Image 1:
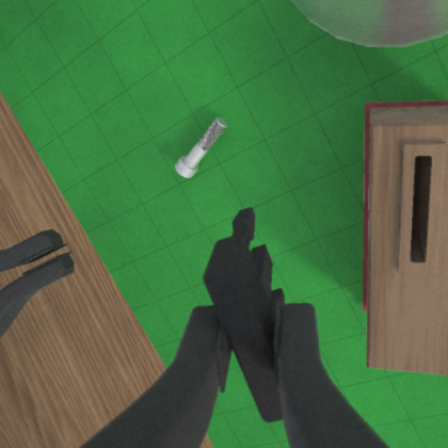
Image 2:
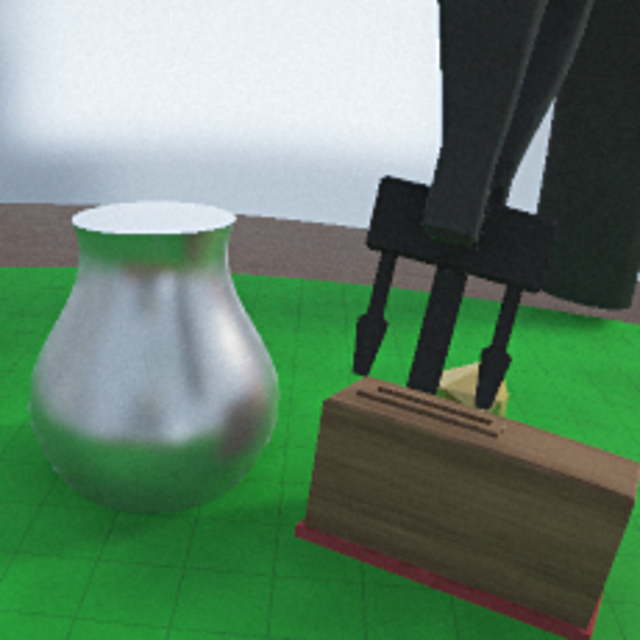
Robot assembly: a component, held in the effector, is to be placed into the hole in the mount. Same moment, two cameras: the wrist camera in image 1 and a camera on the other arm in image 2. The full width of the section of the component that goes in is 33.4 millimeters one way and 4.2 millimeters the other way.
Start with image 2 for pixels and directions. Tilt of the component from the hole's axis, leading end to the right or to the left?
Left
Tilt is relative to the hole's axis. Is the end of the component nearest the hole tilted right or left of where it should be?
left
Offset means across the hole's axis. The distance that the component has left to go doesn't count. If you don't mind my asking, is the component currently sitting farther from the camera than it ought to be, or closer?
closer
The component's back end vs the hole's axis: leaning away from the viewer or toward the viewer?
Away
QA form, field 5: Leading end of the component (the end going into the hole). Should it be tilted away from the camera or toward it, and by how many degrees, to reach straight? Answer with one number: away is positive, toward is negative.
10°
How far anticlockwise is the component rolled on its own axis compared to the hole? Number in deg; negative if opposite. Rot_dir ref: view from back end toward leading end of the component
15
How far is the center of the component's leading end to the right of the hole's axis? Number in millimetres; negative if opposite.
-3.4
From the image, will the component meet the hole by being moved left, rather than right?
No
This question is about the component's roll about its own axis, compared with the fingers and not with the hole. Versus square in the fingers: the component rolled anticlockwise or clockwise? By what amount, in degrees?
Anticlockwise, 15°
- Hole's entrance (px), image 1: (420,211)
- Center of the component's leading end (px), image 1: (262,255)
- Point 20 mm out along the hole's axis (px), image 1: (429,237)
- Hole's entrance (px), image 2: (432,405)
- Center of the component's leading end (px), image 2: (421,390)
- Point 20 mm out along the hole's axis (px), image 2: (447,336)
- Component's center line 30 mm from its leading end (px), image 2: (456,253)
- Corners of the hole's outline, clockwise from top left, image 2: (373,390), (379,386), (492,421), (488,425)
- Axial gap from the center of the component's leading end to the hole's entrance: 17.7 mm
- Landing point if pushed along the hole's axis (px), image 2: (405,465)
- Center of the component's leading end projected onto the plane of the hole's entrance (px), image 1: (275,231)
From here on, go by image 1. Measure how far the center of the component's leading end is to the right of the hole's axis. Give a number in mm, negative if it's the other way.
-43.3
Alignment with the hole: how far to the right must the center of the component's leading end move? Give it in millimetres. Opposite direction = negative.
43.3
